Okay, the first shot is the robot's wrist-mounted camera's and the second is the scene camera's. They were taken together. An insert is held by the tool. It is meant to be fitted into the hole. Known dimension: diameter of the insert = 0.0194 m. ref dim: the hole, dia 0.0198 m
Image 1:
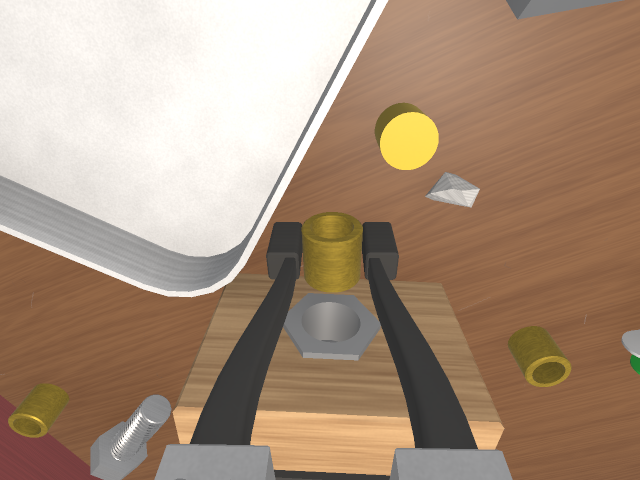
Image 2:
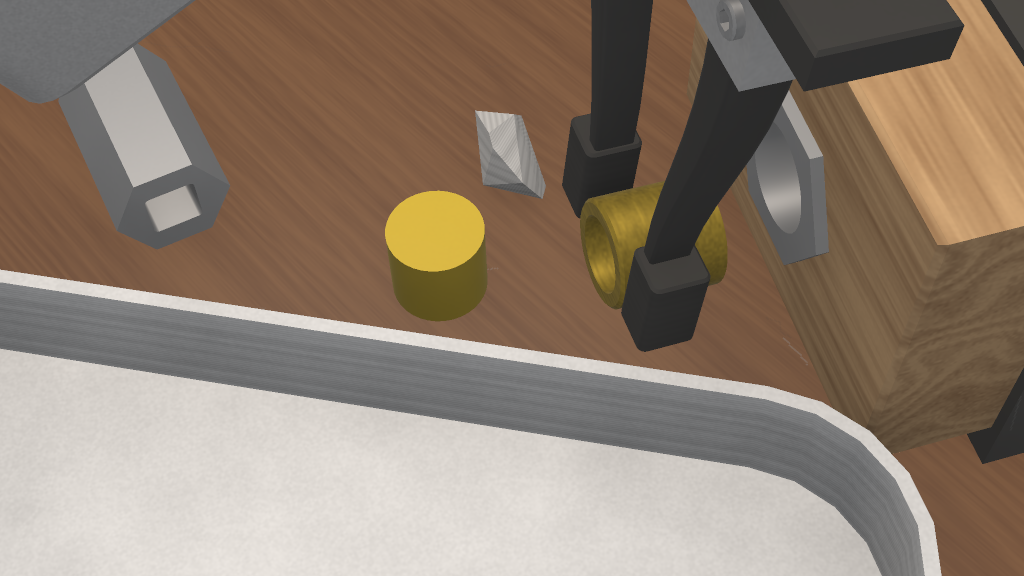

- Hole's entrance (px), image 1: (330, 320)
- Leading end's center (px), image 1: (332, 273)
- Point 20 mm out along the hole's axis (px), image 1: (334, 271)
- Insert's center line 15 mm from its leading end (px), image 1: (332, 237)
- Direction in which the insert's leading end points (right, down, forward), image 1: [0.02, 0.83, 0.56]
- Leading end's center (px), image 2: (702, 229)
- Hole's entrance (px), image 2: (777, 176)
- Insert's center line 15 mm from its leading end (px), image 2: (622, 249)
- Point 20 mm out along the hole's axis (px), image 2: (664, 203)
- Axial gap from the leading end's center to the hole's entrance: 12 mm
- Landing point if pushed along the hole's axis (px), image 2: (770, 212)
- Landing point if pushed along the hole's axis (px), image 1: (330, 302)
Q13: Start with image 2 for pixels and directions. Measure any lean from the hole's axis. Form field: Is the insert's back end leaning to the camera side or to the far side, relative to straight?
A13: The back end leans 6° to the camera side.
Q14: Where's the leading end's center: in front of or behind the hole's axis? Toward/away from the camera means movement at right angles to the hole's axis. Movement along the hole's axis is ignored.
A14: Behind
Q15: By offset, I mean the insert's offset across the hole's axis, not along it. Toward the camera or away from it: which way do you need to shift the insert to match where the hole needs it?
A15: Toward
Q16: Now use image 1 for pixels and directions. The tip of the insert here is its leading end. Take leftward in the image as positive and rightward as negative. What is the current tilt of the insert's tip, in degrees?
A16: -3°
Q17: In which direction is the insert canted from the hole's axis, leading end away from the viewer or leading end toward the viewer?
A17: Away
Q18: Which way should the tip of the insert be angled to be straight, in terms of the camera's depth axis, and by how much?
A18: Toward the camera, 5°
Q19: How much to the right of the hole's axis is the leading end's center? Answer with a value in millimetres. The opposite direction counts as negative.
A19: -1
